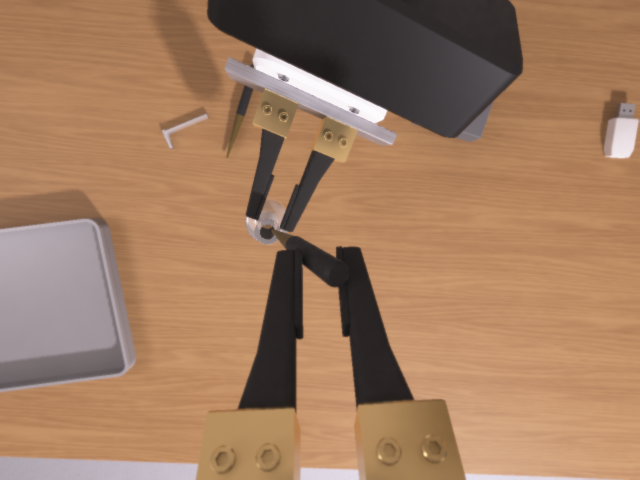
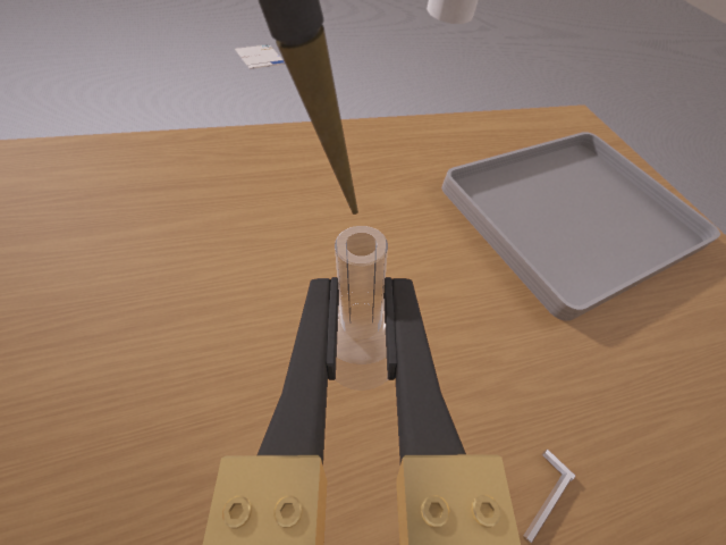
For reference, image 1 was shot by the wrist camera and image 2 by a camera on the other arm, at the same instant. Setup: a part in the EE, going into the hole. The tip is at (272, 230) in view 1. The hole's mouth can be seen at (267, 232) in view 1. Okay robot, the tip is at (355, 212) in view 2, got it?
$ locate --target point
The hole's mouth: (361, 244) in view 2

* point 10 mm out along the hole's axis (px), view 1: (267, 235)
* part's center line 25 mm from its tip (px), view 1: (287, 240)
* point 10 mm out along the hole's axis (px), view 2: (361, 213)
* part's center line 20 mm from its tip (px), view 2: (329, 129)
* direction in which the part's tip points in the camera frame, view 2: [0.19, 0.53, 0.83]
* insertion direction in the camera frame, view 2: [0.00, 0.60, 0.80]
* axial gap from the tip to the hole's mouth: 13.8 mm
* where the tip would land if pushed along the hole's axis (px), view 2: (356, 255)
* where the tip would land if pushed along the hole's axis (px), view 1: (272, 226)
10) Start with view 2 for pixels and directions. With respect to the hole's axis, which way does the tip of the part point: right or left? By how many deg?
11.1° right
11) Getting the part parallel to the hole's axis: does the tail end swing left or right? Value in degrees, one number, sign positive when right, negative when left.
11.1
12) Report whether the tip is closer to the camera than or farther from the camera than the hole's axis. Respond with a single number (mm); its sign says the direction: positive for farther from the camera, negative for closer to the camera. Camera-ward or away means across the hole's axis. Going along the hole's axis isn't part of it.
-3.5
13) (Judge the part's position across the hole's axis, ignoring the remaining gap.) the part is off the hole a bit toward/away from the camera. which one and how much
toward, 3.5 mm
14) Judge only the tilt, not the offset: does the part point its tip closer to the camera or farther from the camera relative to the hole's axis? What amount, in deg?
4.3° farther
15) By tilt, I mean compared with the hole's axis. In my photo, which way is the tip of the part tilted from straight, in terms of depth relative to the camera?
Away from the camera
